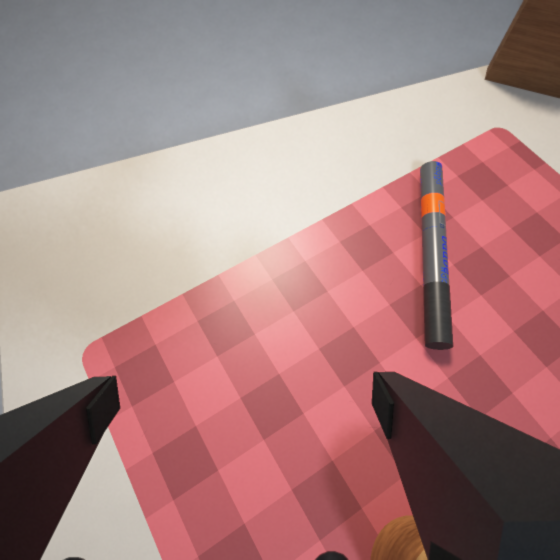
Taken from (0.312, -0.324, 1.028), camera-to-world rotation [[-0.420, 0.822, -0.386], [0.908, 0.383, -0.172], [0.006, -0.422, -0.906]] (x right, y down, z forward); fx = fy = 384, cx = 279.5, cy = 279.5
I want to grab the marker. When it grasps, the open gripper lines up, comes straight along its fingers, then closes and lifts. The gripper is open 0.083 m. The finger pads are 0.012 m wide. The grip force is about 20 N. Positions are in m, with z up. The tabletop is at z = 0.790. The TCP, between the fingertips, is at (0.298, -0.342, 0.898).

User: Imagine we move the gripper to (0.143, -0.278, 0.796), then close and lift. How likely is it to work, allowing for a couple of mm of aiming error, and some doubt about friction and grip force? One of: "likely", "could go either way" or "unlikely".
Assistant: likely

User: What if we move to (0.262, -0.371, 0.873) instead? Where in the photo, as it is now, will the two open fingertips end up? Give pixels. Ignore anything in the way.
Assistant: (132, 295) and (323, 293)

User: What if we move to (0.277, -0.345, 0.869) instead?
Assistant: (169, 354) and (366, 351)

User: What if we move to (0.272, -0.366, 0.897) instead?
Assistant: (109, 298) and (334, 295)

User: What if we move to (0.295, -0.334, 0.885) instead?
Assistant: (156, 401) and (389, 397)

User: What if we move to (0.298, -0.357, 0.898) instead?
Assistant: (83, 373) and (331, 369)

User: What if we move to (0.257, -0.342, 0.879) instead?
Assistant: (193, 307) and (393, 304)

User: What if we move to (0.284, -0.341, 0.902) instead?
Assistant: (142, 353) and (392, 349)

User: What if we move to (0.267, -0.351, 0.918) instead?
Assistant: (129, 278) and (391, 274)
